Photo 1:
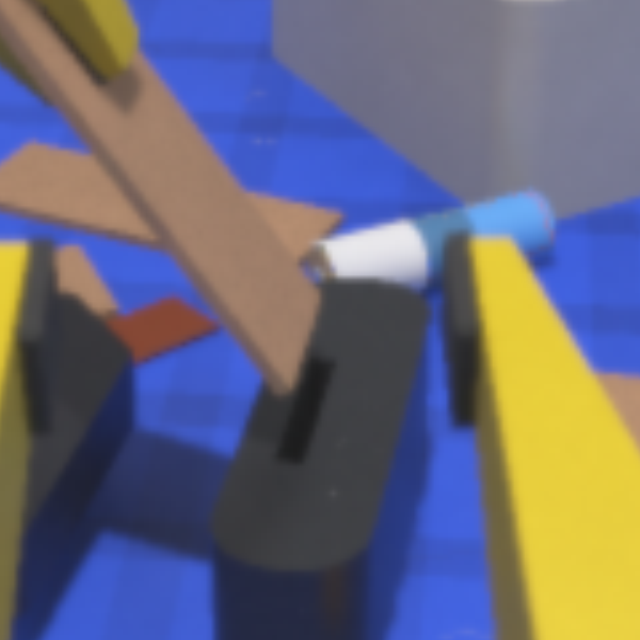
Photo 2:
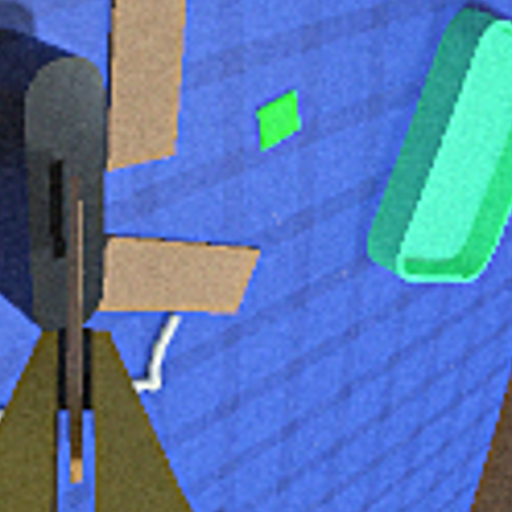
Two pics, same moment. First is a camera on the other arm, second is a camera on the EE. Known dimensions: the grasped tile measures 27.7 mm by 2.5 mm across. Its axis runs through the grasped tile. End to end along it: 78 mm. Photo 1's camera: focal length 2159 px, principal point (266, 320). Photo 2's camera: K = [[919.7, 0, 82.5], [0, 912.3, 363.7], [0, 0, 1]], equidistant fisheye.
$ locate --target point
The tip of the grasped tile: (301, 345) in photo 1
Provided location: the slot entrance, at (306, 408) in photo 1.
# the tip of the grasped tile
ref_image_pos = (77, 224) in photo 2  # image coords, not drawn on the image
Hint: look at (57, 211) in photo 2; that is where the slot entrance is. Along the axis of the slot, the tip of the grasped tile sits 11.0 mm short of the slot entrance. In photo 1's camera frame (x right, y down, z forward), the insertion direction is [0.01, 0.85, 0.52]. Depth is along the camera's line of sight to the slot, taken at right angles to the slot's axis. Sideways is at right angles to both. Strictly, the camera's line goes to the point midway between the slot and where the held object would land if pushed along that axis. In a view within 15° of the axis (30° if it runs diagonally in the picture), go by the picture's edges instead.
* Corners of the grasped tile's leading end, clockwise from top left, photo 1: (309, 302), (322, 296), (292, 391), (278, 398)
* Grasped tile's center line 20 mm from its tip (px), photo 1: (227, 247)
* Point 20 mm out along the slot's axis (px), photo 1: (307, 299)
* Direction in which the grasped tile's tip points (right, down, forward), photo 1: [0.57, 0.75, 0.34]
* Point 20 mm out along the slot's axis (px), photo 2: (101, 241)
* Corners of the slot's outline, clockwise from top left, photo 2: (48, 162), (63, 158), (65, 256), (51, 261)
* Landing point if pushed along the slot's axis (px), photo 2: (53, 208)
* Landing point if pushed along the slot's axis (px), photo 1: (300, 404)
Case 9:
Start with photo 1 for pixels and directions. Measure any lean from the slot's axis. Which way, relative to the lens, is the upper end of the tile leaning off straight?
Away from the lens
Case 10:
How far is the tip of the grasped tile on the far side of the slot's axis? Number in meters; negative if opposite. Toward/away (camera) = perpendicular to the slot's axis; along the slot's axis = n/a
0.0013
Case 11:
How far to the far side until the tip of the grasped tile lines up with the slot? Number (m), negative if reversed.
-0.0013
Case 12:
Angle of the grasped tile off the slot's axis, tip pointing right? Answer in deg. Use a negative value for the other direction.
34.2
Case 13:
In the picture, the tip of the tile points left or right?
right
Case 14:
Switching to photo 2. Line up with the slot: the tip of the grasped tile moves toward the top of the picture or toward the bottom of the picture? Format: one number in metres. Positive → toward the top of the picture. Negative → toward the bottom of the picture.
0.0000
